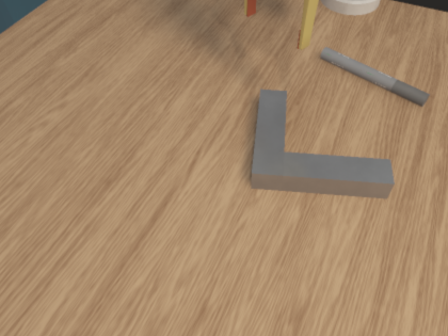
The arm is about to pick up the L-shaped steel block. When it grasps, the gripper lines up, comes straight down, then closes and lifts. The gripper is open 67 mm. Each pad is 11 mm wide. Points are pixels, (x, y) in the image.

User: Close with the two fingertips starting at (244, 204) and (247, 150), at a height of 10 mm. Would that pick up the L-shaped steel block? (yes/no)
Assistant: no
